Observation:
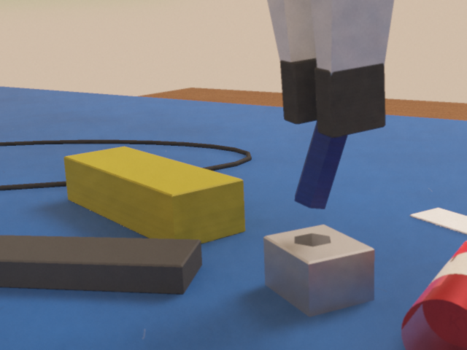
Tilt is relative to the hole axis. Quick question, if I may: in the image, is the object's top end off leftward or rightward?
It is off 17° rightward.
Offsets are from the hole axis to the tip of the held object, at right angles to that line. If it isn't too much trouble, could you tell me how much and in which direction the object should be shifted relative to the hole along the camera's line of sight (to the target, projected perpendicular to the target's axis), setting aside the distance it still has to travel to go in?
2 mm toward the camera
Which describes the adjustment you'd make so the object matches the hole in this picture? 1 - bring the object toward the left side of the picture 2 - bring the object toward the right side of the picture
2
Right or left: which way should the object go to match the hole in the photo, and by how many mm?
Right, 1 mm
